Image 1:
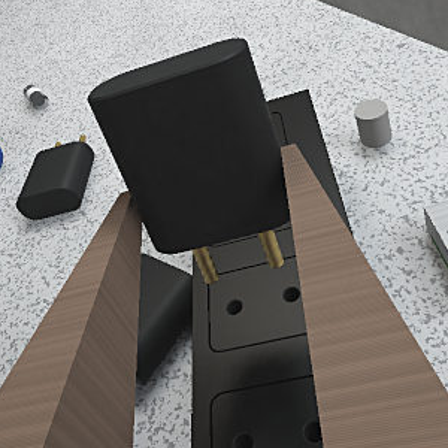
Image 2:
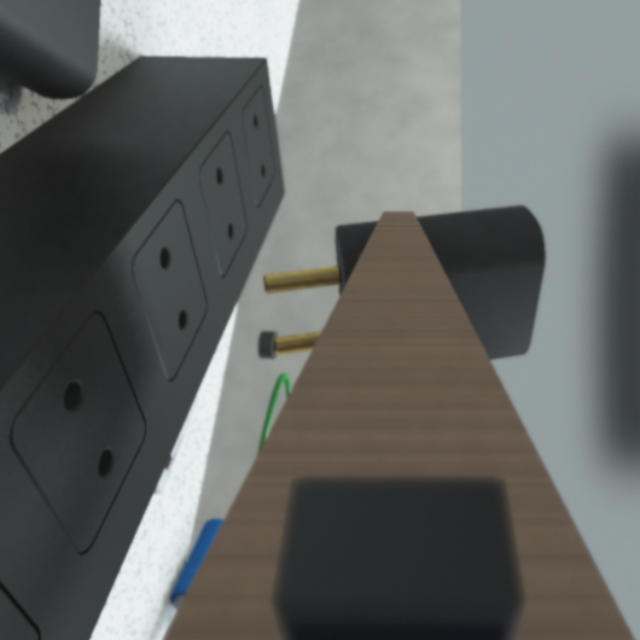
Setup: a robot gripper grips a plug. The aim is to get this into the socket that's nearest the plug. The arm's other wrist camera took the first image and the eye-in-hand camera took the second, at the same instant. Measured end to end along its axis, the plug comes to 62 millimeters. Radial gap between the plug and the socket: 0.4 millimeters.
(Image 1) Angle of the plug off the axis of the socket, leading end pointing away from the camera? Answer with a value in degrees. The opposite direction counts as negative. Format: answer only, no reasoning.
-14
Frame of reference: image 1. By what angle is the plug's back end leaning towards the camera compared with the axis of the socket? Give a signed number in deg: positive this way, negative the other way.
-14
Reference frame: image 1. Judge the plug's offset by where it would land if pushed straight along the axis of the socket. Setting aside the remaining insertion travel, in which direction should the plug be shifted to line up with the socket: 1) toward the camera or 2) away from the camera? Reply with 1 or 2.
2
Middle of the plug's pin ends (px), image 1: (244, 272)
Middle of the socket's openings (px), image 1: (262, 300)
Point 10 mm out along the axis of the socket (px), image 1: (253, 282)
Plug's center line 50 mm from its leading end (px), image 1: (183, 113)
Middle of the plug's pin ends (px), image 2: (269, 316)
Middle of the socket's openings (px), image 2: (175, 290)
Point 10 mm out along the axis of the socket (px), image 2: (215, 291)
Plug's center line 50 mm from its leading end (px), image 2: (475, 288)
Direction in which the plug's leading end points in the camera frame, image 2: [-0.98, 0.12, -0.17]
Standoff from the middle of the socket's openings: 25 mm
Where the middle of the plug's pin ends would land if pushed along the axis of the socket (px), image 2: (164, 313)
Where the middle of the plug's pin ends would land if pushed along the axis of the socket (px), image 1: (268, 320)
